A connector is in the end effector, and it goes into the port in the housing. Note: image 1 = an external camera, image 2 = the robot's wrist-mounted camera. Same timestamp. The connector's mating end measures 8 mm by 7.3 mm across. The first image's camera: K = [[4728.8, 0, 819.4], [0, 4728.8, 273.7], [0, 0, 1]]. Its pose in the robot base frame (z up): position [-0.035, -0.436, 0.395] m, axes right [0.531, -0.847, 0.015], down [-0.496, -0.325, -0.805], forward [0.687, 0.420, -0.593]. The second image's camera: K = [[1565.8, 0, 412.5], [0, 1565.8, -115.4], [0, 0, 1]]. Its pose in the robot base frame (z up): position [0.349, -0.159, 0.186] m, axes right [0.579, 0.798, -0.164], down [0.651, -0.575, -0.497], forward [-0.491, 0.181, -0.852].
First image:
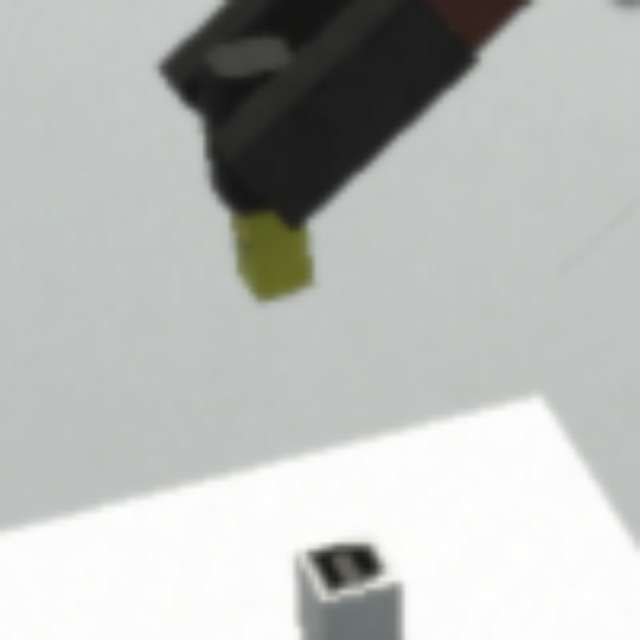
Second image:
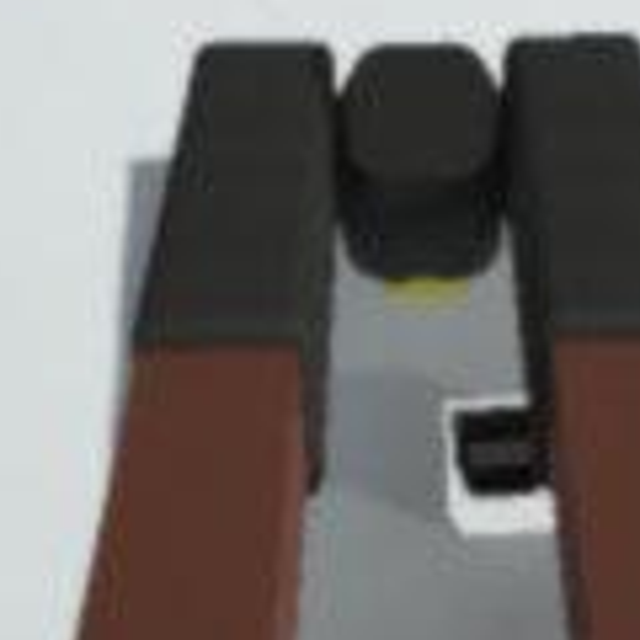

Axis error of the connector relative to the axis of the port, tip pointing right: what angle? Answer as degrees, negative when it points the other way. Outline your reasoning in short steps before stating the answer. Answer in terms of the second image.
Tip at (423, 256)
20 mm back along its center line: (421, 162)
If it were straight, that would be at (375, 168)
The difference has a component of 44.7 px right
At about 14.72 px/mm, that's 44.7 / 14.72 = 3.0 mm
Its upper end leans asin(3.0 / 20) = 9° that way, so its tip points left
Answer: -9
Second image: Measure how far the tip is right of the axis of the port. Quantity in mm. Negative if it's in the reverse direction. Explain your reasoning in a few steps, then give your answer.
Tip at (423, 256), port at (499, 451)
Gap along the axis ≈ 44.9 mm
Pushed straight in, it lands at (492, 385)
Its miss has a component of 5.3 px left
Scale that way ≈ 9.82 px/mm
Offset = 5.3 / 9.82 = 0.5 mm
Answer: -0.5
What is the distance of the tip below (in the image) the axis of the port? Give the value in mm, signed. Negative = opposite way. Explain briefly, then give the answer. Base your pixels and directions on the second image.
Tip at (423, 256), port at (499, 451)
Gap along the axis ≈ 44.9 mm
Pushed straight in, it lands at (492, 385)
Its miss has a component of 66.1 px up in the image
Scale that way ≈ 10.23 px/mm
Offset = 66.1 / 10.23 = 6.5 mm
Answer: -6.5
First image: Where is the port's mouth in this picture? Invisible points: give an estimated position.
(347, 564)
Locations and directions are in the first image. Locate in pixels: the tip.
(278, 282)
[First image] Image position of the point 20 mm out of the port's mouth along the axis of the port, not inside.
(340, 436)
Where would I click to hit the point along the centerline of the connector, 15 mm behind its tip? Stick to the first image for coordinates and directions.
(263, 167)
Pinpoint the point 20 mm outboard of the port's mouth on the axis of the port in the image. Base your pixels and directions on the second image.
(473, 409)
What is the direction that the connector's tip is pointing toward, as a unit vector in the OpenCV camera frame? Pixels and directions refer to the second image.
[0.01, 0.52, 0.85]
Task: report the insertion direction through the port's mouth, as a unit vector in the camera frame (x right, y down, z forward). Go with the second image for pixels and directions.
[0.16, 0.50, 0.85]
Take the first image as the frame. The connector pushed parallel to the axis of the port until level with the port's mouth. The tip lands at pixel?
(298, 579)
